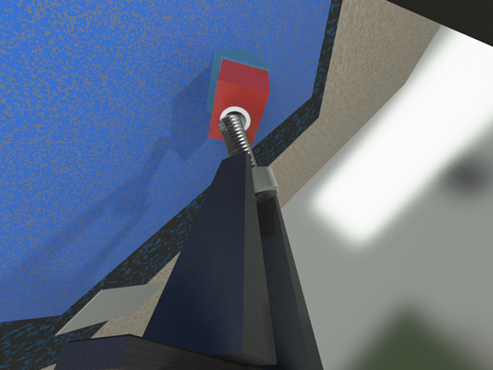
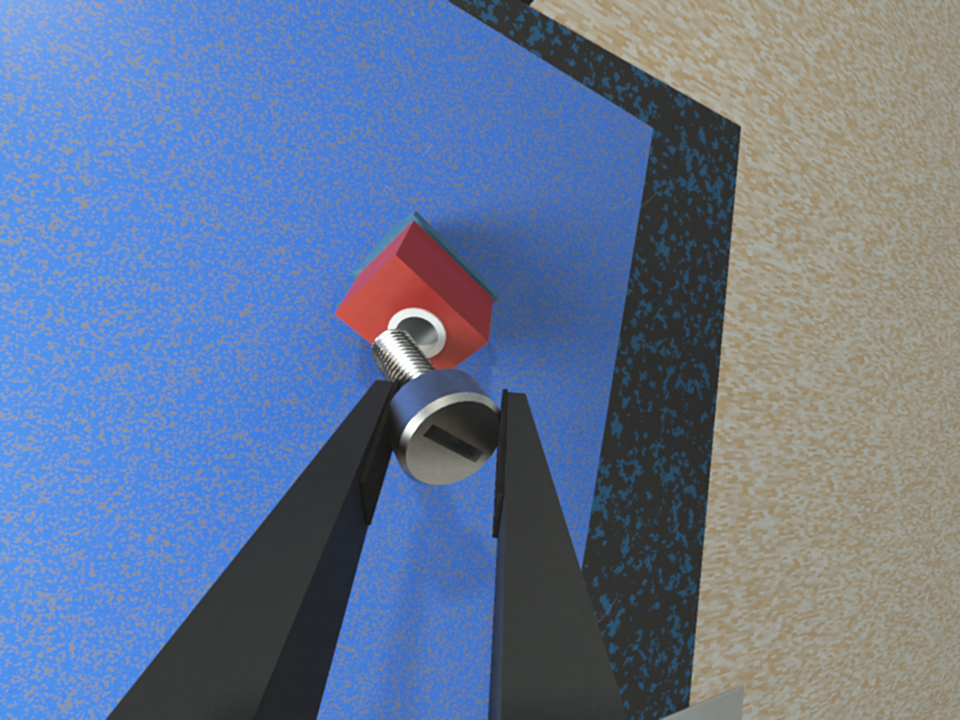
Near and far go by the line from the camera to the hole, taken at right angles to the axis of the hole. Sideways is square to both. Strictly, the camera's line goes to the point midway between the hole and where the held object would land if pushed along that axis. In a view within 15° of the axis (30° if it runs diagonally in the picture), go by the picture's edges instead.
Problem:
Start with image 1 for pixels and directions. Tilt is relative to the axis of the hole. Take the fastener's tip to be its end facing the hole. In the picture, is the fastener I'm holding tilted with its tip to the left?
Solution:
Yes
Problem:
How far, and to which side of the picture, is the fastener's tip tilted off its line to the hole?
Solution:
22° to the left
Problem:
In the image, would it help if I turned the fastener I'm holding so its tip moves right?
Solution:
Yes
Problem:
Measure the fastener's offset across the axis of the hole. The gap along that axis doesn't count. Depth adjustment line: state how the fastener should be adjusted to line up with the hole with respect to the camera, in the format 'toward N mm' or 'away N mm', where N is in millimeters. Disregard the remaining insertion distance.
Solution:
away 5.6 mm
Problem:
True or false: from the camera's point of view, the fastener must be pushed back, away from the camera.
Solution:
True
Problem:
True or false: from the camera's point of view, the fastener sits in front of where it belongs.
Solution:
True
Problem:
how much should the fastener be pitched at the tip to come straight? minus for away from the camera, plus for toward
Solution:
-20°
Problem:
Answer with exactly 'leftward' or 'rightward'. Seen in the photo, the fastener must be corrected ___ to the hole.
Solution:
rightward
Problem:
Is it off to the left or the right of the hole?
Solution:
left
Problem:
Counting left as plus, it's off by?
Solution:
4.1 mm
